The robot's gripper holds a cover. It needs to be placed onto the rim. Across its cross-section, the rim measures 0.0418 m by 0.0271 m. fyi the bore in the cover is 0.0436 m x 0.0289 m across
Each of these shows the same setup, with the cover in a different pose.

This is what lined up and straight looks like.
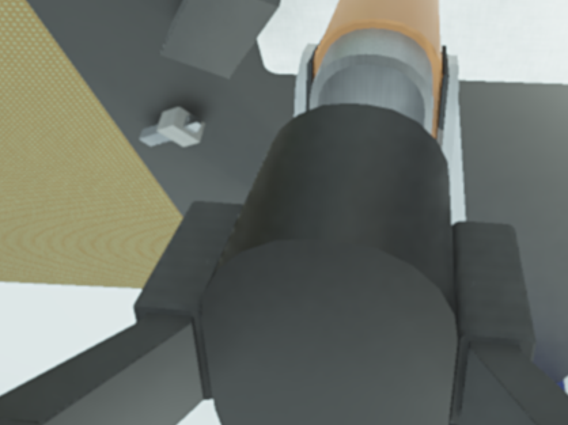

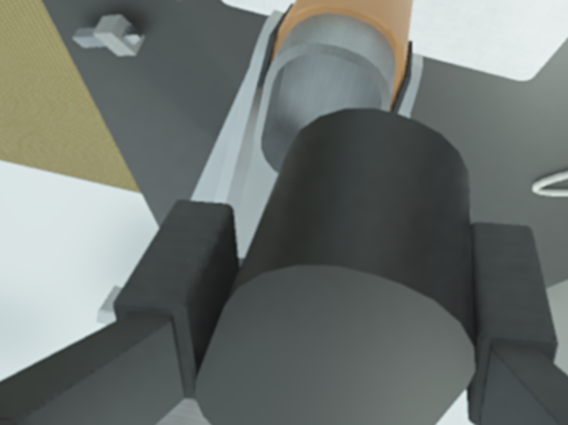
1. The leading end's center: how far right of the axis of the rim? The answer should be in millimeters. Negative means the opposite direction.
+12
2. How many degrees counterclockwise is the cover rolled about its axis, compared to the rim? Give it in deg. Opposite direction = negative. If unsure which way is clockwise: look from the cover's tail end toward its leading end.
-6
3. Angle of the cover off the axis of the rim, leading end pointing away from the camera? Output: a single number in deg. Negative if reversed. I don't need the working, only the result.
0
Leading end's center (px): (360, 211)

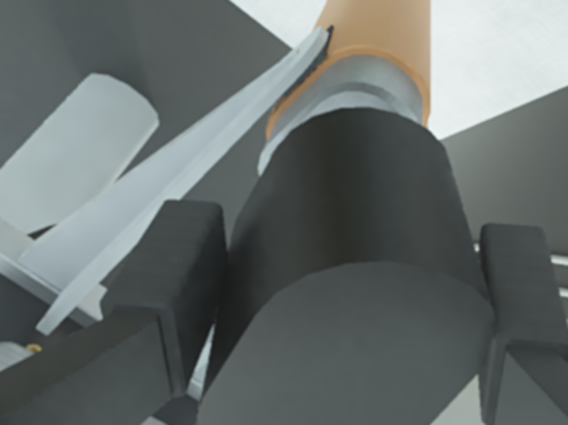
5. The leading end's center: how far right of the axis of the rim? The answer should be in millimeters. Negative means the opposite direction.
+3
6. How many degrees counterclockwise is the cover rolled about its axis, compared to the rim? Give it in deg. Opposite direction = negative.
+14
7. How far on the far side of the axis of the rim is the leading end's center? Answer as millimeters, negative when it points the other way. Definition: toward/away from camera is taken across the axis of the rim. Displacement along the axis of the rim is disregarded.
-7
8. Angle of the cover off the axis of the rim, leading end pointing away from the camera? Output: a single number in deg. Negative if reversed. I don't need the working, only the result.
-2
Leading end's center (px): (339, 210)

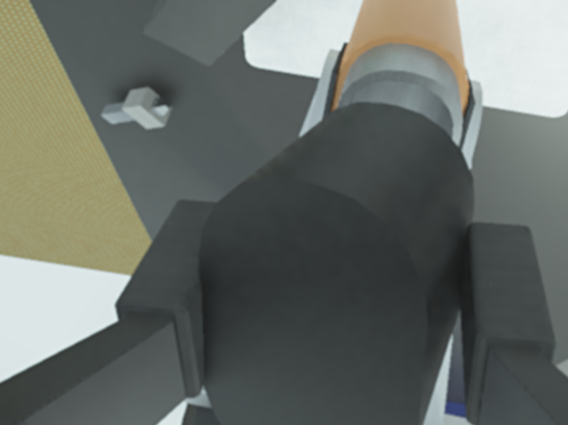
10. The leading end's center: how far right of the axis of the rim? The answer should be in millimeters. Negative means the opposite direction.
0
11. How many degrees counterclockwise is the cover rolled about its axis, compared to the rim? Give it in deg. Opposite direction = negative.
+9
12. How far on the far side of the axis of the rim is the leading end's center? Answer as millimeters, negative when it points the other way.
+1
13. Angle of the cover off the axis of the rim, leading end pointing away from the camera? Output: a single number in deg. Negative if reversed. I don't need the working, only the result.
+9
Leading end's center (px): (381, 225)

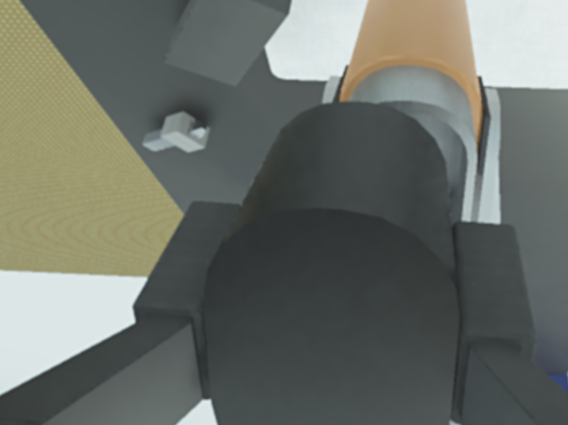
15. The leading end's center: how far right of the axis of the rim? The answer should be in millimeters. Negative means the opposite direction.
-9
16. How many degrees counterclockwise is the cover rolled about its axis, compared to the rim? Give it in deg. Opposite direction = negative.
0
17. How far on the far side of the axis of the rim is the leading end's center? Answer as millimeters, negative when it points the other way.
0
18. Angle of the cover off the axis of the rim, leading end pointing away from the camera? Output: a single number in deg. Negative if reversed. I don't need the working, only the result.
+7
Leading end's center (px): (355, 218)

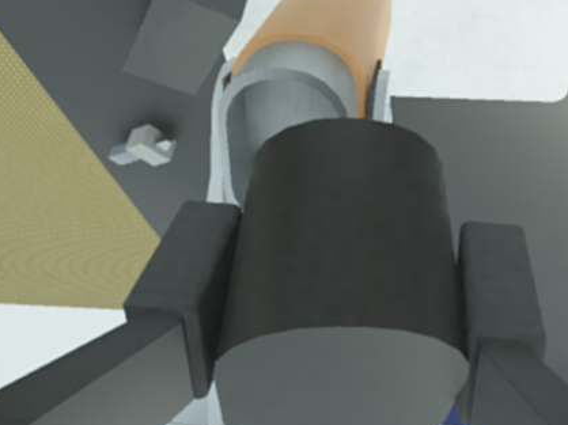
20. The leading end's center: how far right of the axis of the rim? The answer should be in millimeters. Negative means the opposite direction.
+14
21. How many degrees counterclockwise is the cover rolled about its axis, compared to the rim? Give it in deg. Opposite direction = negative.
-5
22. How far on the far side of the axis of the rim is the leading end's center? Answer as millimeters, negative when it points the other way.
-5
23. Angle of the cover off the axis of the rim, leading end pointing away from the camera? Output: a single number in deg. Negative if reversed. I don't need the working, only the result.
-16
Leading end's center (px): (344, 203)

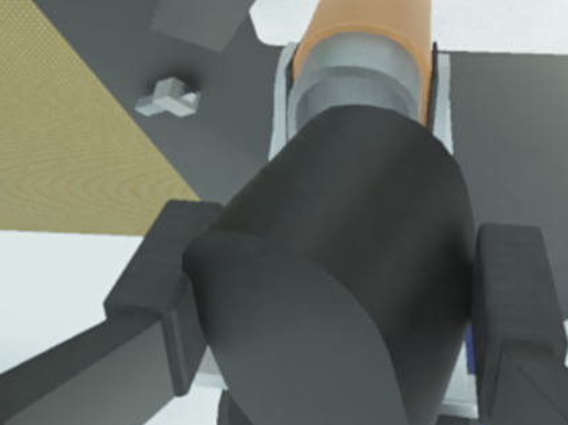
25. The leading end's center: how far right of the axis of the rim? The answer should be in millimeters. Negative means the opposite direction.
+9
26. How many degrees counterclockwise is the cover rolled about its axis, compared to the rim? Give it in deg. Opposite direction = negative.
+14
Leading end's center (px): (389, 216)

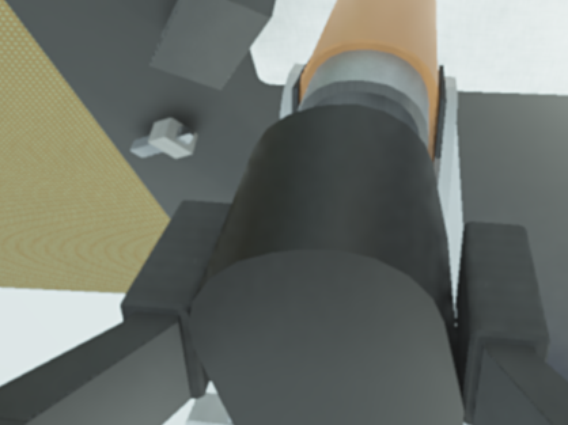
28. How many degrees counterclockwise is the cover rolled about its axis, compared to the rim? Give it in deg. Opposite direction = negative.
+13
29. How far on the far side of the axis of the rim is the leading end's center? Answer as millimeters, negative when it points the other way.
0
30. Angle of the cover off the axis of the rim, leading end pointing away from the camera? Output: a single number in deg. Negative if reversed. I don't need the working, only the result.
-2
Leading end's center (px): (352, 212)
